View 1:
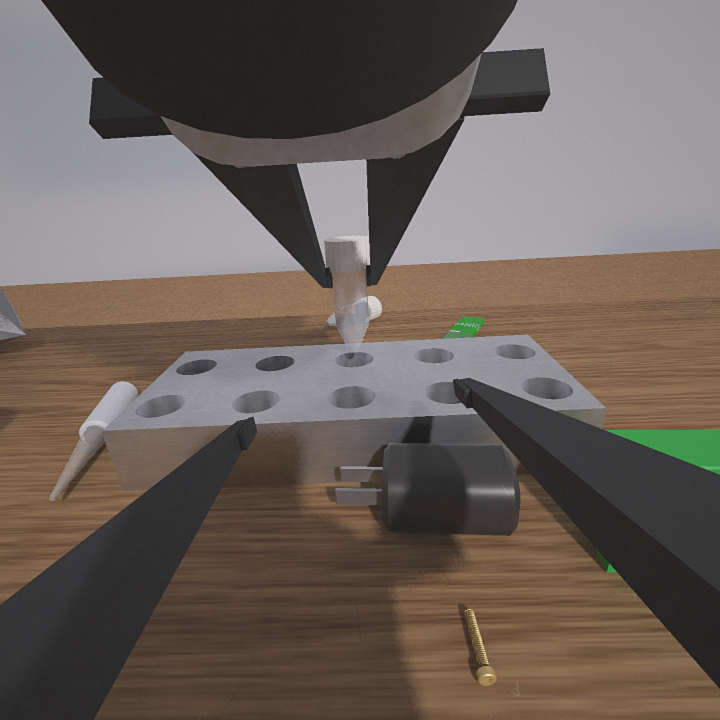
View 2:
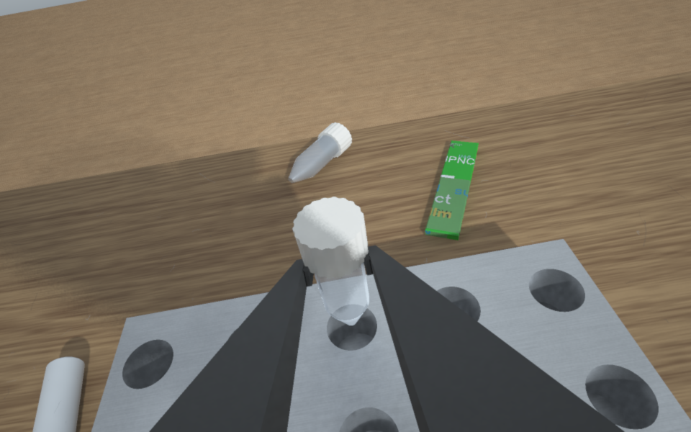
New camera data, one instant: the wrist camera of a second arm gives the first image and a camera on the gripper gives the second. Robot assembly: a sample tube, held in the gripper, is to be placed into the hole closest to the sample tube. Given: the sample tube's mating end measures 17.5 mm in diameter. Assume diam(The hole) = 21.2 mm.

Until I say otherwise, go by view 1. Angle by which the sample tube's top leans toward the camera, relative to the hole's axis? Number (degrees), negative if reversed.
0
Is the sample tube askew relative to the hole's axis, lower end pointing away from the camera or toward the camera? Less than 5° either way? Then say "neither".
neither
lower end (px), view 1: (354, 351)
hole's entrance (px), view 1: (354, 359)
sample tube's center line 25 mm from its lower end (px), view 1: (351, 306)
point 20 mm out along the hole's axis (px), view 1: (351, 324)
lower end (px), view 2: (351, 320)
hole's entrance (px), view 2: (351, 326)
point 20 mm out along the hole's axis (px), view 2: (345, 300)
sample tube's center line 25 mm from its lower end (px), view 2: (343, 285)
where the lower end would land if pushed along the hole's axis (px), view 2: (352, 326)
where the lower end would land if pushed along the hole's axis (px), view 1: (354, 359)
